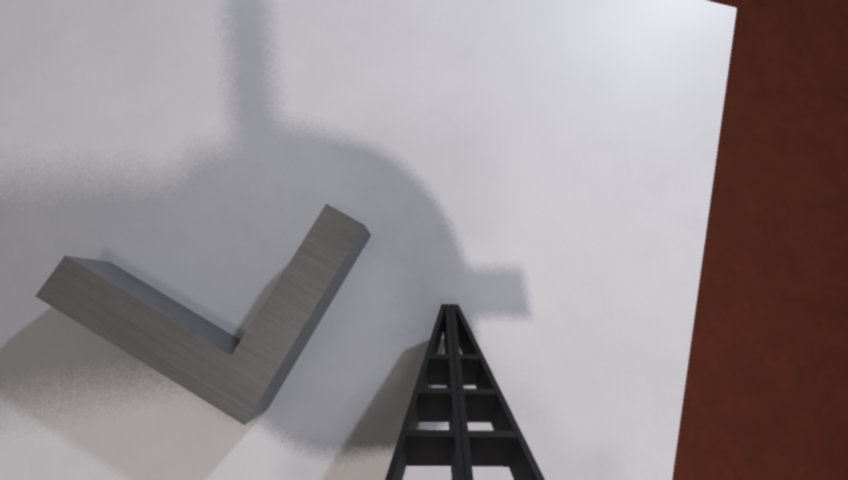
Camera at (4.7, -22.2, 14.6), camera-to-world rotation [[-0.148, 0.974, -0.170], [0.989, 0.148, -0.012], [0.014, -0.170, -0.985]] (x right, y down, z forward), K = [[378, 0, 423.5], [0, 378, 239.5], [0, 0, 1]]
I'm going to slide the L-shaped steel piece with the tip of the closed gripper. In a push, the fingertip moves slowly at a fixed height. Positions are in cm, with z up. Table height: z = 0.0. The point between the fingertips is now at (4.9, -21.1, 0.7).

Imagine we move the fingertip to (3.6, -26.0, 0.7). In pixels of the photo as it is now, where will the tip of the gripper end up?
(322, 259)

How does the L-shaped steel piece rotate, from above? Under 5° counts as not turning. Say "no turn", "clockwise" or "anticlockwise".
anticlockwise

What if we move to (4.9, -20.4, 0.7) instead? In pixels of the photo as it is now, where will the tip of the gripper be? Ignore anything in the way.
(466, 319)
